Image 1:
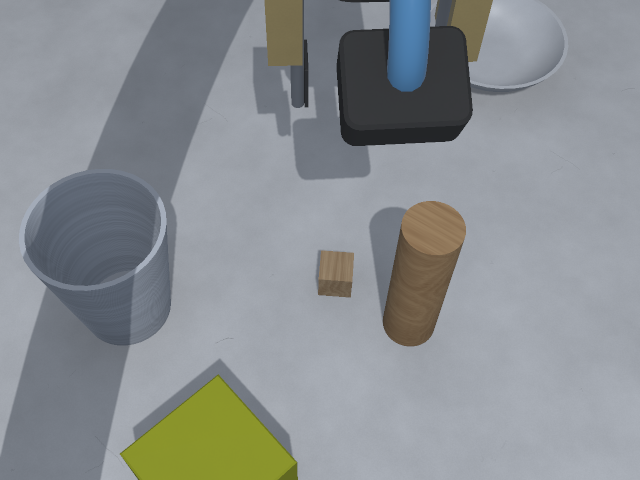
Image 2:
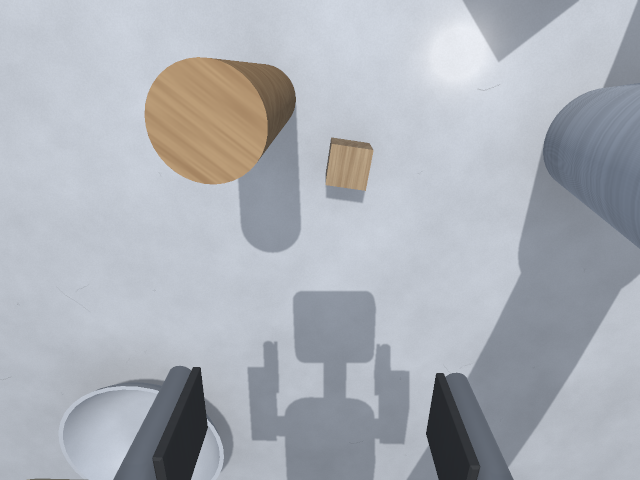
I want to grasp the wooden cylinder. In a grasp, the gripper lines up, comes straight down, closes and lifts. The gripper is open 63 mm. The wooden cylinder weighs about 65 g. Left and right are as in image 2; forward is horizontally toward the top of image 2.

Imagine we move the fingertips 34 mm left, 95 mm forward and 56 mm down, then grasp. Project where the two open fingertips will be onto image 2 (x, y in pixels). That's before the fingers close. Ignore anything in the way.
(113, 35) and (311, 39)

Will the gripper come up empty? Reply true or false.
true
